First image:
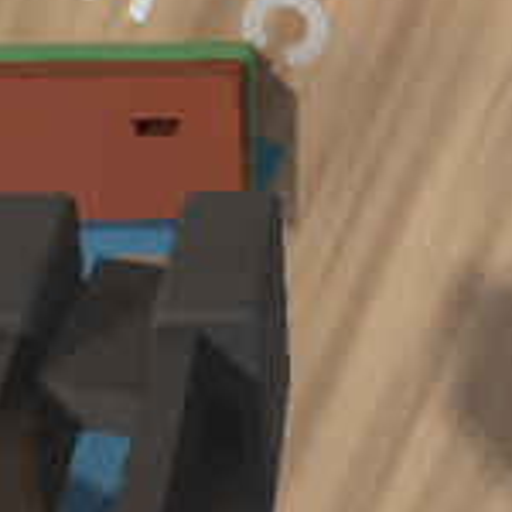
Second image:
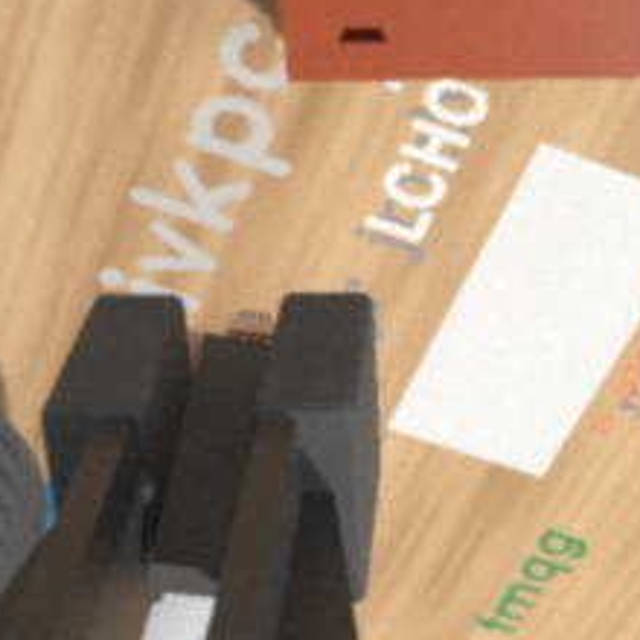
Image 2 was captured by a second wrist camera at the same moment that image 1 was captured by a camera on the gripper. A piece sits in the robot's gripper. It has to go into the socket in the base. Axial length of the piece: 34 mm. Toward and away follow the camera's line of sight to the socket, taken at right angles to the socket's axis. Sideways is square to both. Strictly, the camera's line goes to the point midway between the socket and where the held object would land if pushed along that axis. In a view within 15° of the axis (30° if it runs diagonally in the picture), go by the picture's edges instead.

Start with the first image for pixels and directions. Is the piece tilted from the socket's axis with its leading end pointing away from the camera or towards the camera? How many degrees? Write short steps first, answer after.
If it were straight, the piece would be seen about 24° from end-on
It's seen about 20° from end-on
Its back end leans 24 - 20 = 4° towards the camera, so its leading end points away from the camera
Answer: Away, 4 deg
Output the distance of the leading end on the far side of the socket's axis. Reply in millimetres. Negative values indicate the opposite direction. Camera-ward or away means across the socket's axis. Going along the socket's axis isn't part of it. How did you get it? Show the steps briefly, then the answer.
The first image: leading end at (151, 261), socket at (157, 128)
The second image: leading end at (255, 315), socket at (362, 35)
Let g be the gap along the axis, d the offset away from the first image's camera, and s the offset to the right in the first image
s ≈ 4.7 mm
In the first image it looks 11.2 mm out along the axis: 0.34 g + 0.94 d - 0.03 s = 11.2
In the second image it looks 28.3 mm out along the axis: 0.44 g - 0.87 d - 0.2 s = 28.3
Solving: g = 52.7 mm, d = -7.0 mm
Answer: -7.0
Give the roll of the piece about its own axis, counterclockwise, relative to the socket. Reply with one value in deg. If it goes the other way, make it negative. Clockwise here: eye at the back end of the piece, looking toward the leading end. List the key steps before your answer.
Across its leading end, its midline runs from (132, 258) to (170, 263)
Matched to the socket, that would run from (132, 261) to (170, 260)
So it's rolled about 9° clockwise
Answer: -9
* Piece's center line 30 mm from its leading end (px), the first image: (98, 387)
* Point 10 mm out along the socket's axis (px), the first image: (144, 155)
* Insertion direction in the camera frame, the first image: [0.02, -0.31, 0.95]
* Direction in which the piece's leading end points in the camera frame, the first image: [0.01, -0.25, 0.97]
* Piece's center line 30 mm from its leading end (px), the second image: (208, 543)
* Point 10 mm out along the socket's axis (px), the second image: (356, 73)
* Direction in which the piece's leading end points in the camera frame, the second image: [0.03, -0.59, 0.81]
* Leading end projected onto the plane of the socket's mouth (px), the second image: (307, 67)
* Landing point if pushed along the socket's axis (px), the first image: (214, 92)
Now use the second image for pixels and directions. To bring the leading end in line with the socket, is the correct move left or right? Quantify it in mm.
Right, 5.9 mm
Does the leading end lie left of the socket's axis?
Yes
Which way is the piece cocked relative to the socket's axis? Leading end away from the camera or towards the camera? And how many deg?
Towards, 4 deg
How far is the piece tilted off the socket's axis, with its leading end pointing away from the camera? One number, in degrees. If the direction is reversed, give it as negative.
-4
